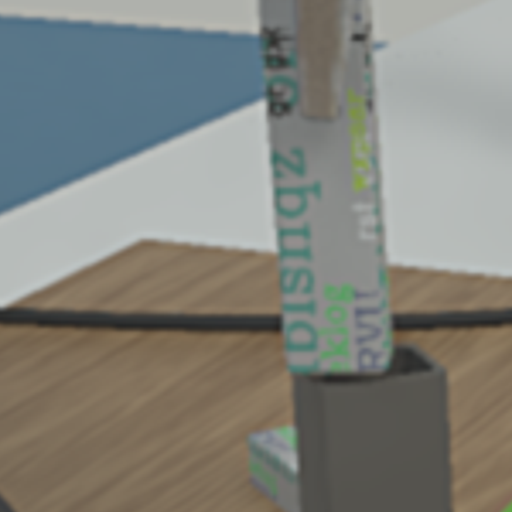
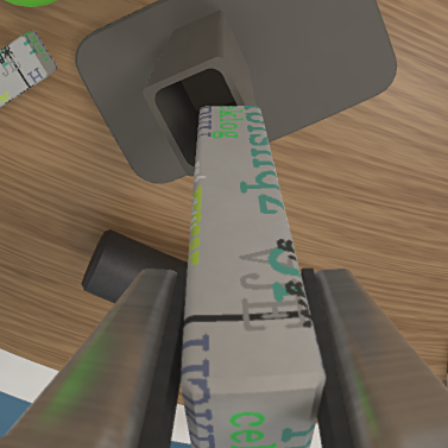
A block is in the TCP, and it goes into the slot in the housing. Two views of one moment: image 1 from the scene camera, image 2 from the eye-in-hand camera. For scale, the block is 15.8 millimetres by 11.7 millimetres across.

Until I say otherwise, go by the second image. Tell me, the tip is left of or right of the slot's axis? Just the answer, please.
right
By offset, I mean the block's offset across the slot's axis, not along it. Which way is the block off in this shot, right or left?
It's off to the right.
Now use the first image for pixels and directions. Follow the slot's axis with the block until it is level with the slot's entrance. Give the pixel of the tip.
(341, 375)
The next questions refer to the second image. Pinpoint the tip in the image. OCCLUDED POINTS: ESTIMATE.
(230, 141)
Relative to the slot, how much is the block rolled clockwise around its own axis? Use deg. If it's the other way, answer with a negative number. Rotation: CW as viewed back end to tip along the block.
24
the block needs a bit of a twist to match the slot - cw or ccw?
ccw
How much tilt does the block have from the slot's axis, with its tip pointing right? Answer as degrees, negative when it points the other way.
-1
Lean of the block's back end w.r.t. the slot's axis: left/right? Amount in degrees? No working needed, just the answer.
1° right
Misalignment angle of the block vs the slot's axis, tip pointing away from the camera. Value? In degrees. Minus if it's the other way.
-1
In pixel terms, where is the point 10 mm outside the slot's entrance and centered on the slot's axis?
(201, 141)
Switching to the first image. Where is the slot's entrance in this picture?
(368, 365)
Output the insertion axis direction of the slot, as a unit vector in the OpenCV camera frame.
[-0.01, 0.92, 0.38]
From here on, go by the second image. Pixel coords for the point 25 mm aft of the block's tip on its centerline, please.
(235, 213)
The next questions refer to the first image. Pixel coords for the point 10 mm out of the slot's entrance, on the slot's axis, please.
(365, 305)
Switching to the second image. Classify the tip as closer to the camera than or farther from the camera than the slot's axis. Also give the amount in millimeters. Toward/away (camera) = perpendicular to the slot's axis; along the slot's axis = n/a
3.6 mm farther
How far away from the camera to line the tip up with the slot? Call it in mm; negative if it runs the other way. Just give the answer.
-3.6
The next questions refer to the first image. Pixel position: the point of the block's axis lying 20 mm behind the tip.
(332, 243)
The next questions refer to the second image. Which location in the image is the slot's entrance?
(203, 119)
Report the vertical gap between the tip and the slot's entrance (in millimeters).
1.9
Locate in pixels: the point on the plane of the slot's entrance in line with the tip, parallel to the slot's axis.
(230, 137)
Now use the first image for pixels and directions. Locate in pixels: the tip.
(340, 364)
